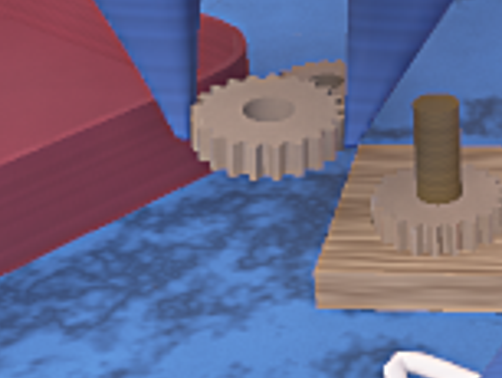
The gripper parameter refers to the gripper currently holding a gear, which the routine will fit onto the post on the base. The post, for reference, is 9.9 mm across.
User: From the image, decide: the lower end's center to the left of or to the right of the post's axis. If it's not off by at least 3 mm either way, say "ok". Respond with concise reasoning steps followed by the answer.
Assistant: Lower end at (269, 140), post at (435, 102)
Gap along the axis ≈ 1.4 mm
Pushed straight on, it lands at (270, 147)
Its miss has a component of 167.9 px to the left
Scale that way ≈ 4.93 px/mm
Offset = 167.9 / 4.93 = 34.1 mm
Final answer: left

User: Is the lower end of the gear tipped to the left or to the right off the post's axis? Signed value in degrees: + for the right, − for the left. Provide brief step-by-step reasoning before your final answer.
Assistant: Lower end at (269, 140)
10 mm back along its center line: (268, 96)
If it were straight, that would be at (265, 95)
The difference has a component of 3.3 px to the right
At about 5.23 px/mm, that's 3.3 / 5.23 = 0.6 mm
Its upper end leans asin(0.6 / 10) = 3° that way, so its lower end points to the left
Final answer: -3

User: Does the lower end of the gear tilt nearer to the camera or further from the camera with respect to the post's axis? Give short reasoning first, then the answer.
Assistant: If it were straight, the gear would be seen about 63° from end-on
It's seen about 60° from end-on
Its upper end leans 63 - 60 = 3° nearer to the camera, so its lower end points further from the camera
Final answer: further

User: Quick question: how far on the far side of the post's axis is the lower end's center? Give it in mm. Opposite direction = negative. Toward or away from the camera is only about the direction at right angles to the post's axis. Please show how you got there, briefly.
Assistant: Lower end at (269, 140), post at (435, 102)
Gap along the axis ≈ 1.4 mm
Pushed straight on, it lands at (270, 147)
Its miss has a component of 33.0 px nearer to the camera
Scale that way ≈ 2.17 px/mm
Offset = 33.0 / 2.17 = 15.2 mm
Final answer: -15.2
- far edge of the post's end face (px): (434, 92)
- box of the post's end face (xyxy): [412, 92, 459, 113]
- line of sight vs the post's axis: 64°
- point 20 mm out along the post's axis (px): (432, 15)
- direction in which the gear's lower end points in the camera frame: [-0.07, 0.88, 0.47]
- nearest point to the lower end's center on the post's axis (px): (435, 96)
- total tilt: 5°
